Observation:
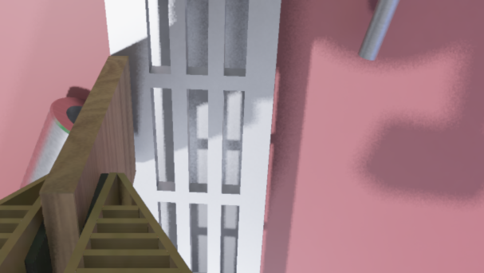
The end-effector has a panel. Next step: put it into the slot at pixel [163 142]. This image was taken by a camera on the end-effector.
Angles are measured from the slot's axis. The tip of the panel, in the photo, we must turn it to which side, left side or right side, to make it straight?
right

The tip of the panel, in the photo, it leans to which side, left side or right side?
left

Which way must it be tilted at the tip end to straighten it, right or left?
right

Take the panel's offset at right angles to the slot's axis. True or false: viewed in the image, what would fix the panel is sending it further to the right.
True

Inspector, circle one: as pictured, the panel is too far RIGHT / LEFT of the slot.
Left

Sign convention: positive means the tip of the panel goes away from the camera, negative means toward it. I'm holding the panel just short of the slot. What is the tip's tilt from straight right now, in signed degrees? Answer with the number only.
9

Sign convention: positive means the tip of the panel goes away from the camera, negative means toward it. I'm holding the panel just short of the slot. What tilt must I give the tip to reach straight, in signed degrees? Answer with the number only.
-9

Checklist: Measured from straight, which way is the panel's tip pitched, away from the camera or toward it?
The tip is pitched 9° away from the camera.

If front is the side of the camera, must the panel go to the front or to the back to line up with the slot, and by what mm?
To the back, 5.9 mm.
